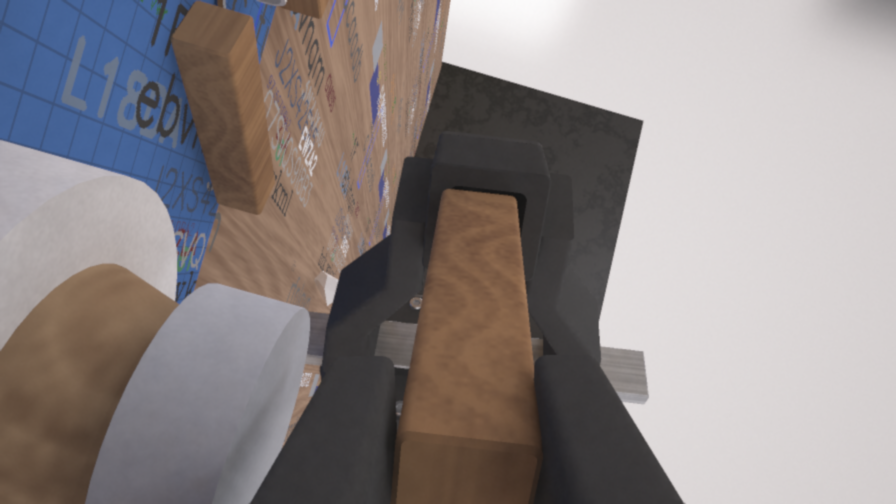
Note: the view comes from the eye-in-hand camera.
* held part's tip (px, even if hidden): (475, 225)
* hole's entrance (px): (484, 224)
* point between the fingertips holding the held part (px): (464, 432)
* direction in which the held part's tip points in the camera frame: [0.06, -0.44, 0.90]
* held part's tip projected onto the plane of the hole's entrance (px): (475, 225)
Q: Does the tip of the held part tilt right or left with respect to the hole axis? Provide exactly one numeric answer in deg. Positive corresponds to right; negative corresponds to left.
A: 0
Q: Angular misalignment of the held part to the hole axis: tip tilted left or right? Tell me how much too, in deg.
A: 0°
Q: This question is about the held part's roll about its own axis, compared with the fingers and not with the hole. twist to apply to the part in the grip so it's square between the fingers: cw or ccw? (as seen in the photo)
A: ccw
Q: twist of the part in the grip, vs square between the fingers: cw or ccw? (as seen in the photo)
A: cw
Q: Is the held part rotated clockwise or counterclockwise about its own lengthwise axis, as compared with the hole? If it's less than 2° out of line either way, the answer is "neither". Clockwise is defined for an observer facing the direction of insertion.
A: neither
